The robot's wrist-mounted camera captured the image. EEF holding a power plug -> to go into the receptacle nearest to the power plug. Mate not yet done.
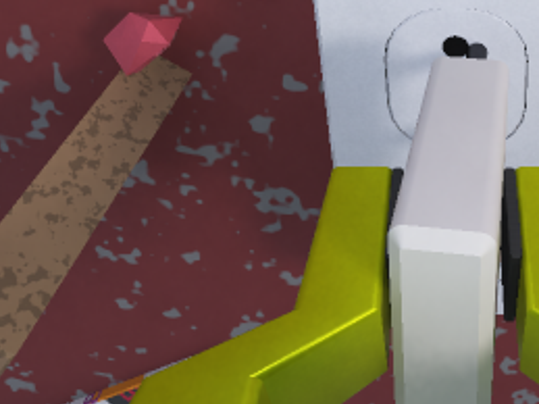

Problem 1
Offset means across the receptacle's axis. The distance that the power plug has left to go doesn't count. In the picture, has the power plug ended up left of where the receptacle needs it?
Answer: No

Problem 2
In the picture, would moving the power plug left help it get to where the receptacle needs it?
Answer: Yes

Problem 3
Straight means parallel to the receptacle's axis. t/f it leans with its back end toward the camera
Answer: true

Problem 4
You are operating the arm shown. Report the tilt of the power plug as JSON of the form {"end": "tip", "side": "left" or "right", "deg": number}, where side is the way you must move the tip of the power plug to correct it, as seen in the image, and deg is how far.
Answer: {"end": "tip", "side": "left", "deg": 4}

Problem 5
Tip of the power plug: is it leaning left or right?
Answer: Right.
